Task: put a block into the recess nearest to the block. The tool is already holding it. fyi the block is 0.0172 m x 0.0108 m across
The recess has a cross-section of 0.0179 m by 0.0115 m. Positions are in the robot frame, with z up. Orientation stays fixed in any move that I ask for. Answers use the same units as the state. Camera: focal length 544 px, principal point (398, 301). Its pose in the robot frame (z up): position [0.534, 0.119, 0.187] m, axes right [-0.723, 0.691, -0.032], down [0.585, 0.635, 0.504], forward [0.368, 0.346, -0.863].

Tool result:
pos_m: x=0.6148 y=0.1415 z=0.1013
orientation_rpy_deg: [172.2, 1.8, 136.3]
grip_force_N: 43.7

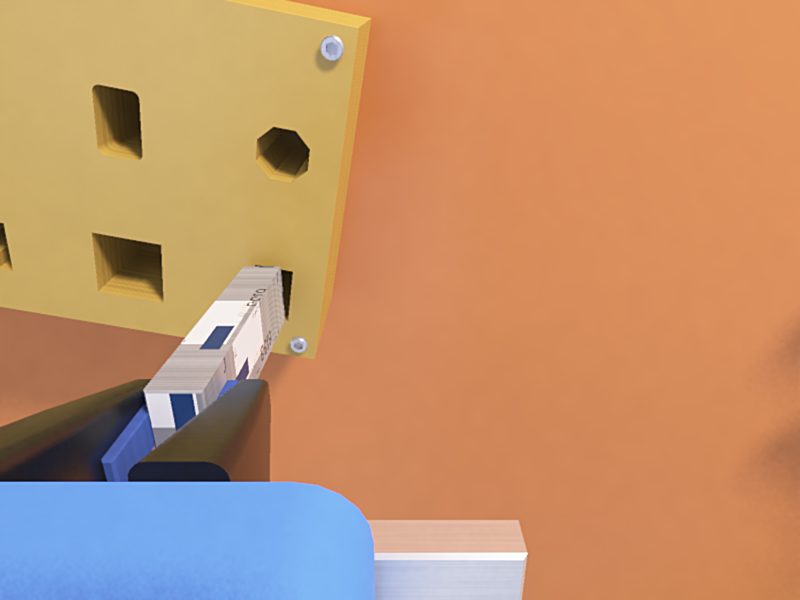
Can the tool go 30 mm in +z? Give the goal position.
x=0.6148 y=0.1415 z=0.1313
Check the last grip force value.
43.7 N
